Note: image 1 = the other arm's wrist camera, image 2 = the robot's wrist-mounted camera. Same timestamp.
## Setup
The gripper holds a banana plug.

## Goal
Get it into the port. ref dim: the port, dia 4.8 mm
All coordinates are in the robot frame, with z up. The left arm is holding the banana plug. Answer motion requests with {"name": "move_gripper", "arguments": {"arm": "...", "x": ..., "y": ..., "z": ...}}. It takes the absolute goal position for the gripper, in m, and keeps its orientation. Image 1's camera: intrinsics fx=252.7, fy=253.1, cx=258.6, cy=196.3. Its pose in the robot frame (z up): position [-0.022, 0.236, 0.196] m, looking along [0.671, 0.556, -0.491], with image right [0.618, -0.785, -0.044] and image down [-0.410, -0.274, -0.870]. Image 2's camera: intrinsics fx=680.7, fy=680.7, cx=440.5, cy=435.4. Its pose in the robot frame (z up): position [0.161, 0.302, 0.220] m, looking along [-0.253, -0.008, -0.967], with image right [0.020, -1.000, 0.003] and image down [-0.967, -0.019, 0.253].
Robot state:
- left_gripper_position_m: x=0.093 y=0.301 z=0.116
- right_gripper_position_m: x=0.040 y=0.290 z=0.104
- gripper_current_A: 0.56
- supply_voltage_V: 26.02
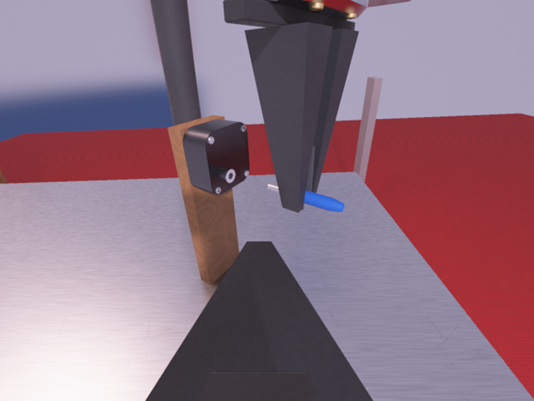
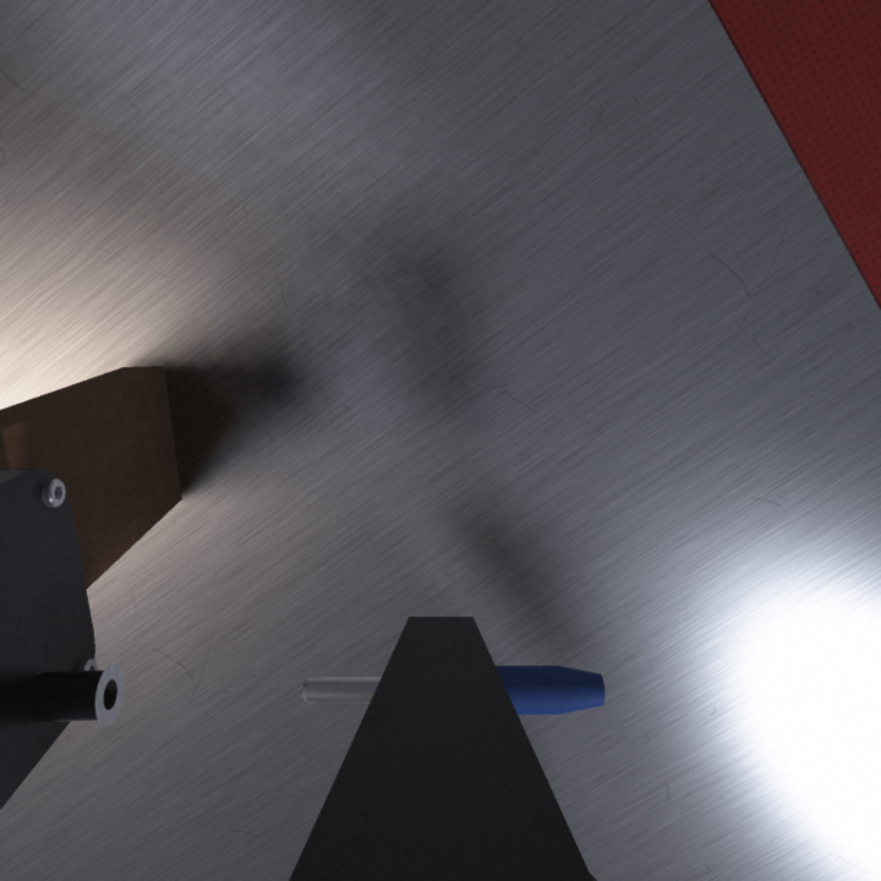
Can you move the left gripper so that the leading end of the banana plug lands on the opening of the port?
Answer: {"name": "move_gripper", "arguments": {"arm": "left", "x": 0.091, "y": 0.333, "z": 0.116}}
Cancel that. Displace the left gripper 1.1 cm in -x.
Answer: {"name": "move_gripper", "arguments": {"arm": "left", "x": 0.082, "y": 0.301, "z": 0.116}}
